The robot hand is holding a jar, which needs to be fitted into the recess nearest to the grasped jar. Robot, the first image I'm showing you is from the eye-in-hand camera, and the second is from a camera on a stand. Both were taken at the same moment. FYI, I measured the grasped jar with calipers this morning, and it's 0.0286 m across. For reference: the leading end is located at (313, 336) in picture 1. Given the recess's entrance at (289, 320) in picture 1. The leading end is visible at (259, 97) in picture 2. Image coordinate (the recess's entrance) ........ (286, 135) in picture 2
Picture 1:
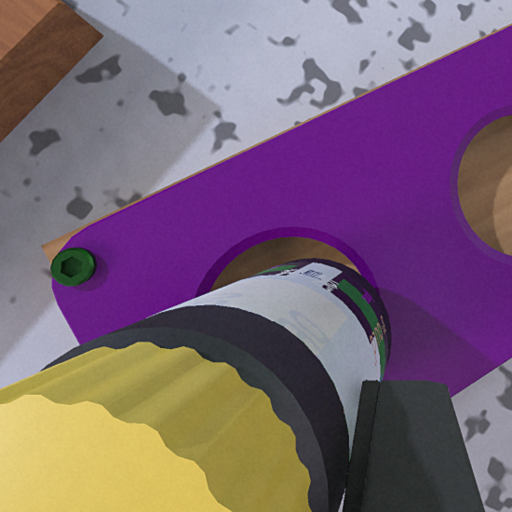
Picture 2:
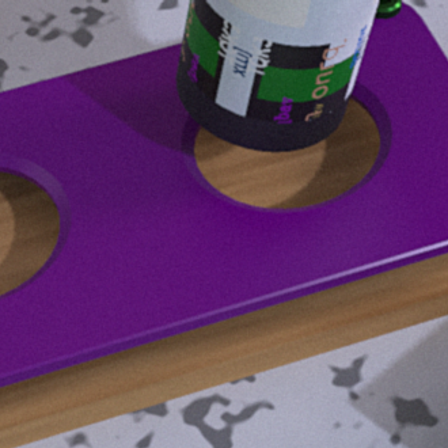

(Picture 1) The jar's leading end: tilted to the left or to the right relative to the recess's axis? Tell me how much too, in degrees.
13.7° right
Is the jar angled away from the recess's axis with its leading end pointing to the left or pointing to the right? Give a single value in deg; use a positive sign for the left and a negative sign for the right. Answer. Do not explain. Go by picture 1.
-13.7
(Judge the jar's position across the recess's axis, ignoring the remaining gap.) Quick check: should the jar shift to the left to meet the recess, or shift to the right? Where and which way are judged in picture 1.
It should shift to the left.
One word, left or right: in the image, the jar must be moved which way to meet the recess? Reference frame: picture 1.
left
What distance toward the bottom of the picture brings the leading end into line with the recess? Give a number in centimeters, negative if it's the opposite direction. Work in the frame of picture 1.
-0.2
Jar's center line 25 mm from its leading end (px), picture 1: (271, 380)
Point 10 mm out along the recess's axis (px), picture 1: (288, 331)
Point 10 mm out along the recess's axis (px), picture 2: (283, 91)
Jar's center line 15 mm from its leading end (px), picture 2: (275, 30)
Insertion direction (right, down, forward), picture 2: [0.07, 0.64, 0.76]
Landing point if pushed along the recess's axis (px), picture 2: (262, 126)
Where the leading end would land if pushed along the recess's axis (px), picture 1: (313, 328)
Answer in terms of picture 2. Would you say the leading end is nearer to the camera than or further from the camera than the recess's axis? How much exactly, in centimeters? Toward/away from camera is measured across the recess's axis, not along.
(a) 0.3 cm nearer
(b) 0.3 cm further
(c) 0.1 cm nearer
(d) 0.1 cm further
b
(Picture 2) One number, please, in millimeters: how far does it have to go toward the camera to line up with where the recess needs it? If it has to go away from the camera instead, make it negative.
+3 mm
